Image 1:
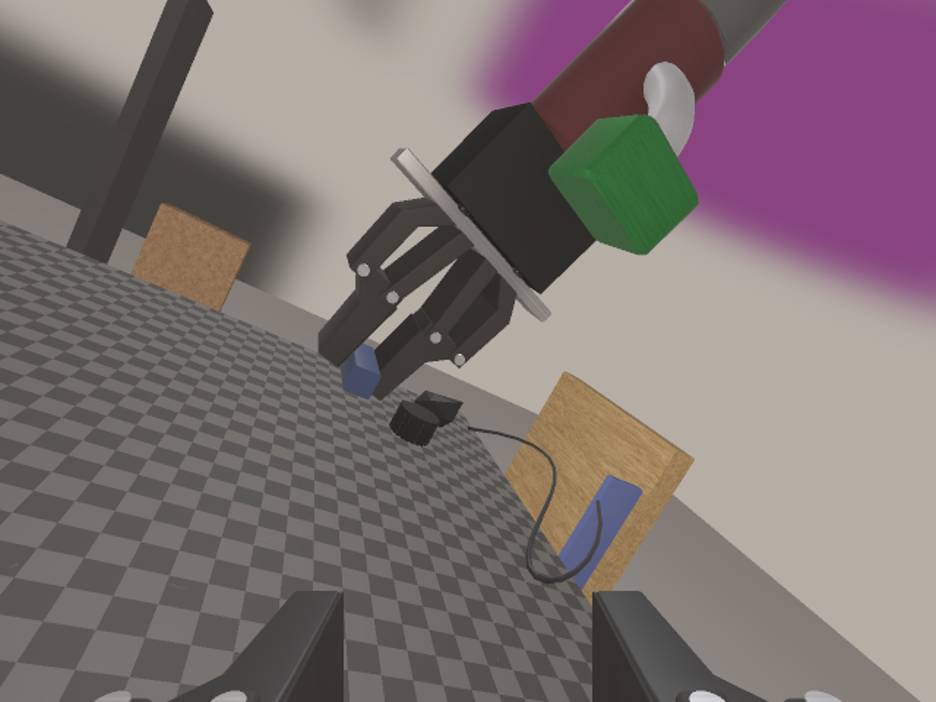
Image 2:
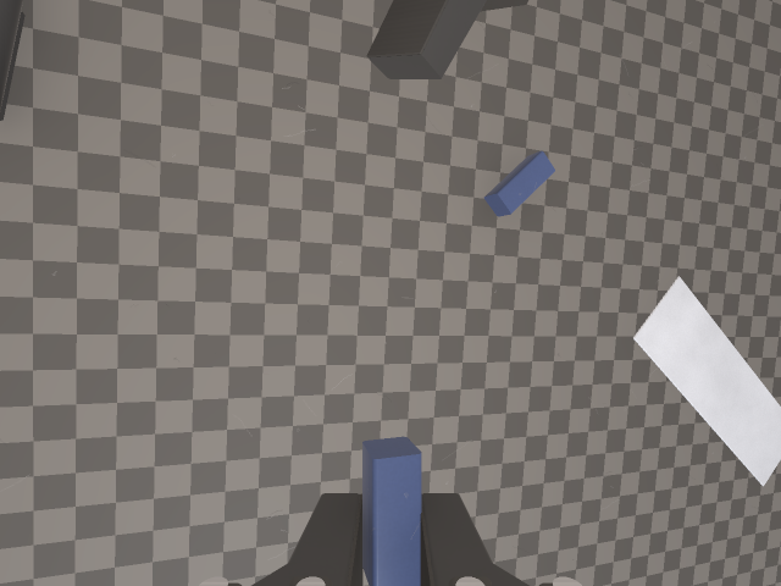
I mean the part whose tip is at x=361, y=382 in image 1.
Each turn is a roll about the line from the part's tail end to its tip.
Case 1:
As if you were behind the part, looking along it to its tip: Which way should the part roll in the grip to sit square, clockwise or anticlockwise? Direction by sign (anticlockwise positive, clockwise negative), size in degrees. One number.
+17
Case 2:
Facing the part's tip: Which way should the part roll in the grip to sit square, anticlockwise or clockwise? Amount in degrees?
clockwise, 17°
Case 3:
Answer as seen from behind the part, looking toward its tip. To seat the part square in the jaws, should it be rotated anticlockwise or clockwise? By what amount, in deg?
anticlockwise, 17°
